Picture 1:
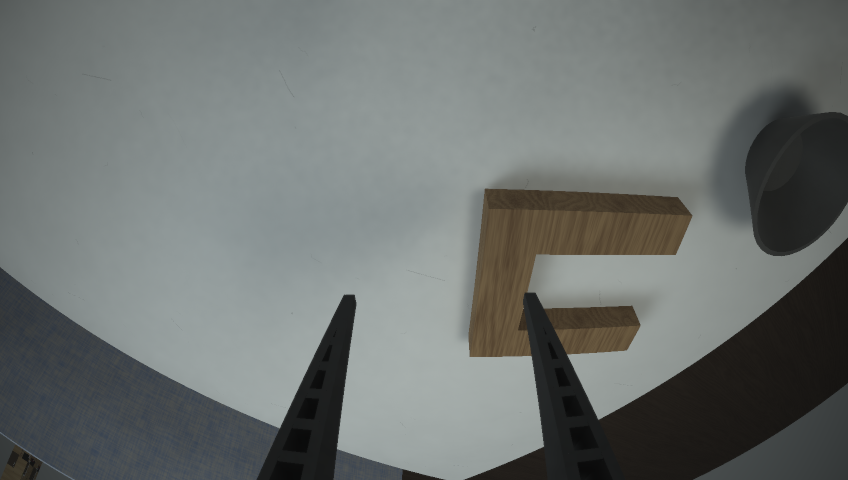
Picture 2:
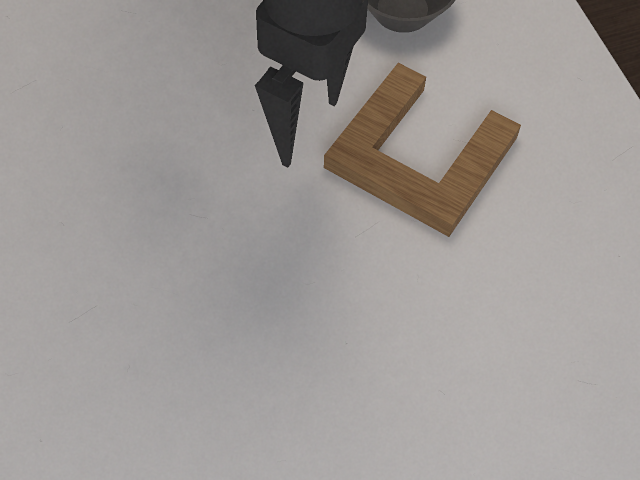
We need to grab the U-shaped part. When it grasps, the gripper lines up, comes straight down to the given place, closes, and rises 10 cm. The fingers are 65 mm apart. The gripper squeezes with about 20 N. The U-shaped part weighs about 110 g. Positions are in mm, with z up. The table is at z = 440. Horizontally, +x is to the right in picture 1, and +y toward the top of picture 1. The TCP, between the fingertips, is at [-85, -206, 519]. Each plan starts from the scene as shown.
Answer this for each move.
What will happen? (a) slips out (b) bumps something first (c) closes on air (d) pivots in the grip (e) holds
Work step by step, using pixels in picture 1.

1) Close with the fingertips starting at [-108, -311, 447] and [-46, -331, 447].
Open fingertips: [402, 326] and [488, 344]
Their height above the table: 7 mm
Way in: a finger hits the U-shaped part at [491, 356].
Answer: b

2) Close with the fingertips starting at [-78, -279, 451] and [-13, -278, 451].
Open fingertips: [446, 301] and [547, 299]
Their height above the table: 11 mm
Way in: clear.
The fingers overlap it by 8 mm from their tips.
Width at the pads: 29 mm
Once gripped, the pads press on it head-on.
Weight: about 110 g
Center of mass: [556, 284], 39 mm horizontally from the middle of where it's gripped
The pads can hold that.
Answer: e

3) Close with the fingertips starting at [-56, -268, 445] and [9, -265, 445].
Open fingertips: [483, 281] and [582, 278]
Their height above the table: 5 mm
Way in: a finger hits the U-shaped part at [479, 294].
Answer: b

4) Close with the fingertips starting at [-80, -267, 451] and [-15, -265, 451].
Open fingertips: [444, 287] and [548, 285]
Their height above the table: 11 mm
Way in: clear.
The fingers overlap it by 8 mm from their tips.
Width at the pads: 29 mm
Once gripped, the pads press on it head-on.
Weight: about 110 g
Center of mass: [556, 284], 39 mm horizontally from the middle of where it's gripped
The pads can hold that.
Answer: e

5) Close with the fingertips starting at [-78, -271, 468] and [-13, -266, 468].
Open fingertips: [448, 311] and [556, 305]
Their height above the table: 28 mm
Way in: clear.
Between the pads: nothing. They close 8 mm short of it.
Answer: c

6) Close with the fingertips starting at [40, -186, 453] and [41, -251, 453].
Open fingertips: [667, 180] and [635, 269]
Their height above the table: 13 mm
Way in: clear.
The fingers overlap it by 7 mm from their tips.
Width at the pads: 29 mm
Once gripped, the pads press on it head-on.
Weight: about 110 g
Center of mass: [556, 284], 69 mm horizontally from the middle of where it's gripped
The pads can hold that.
Answer: e
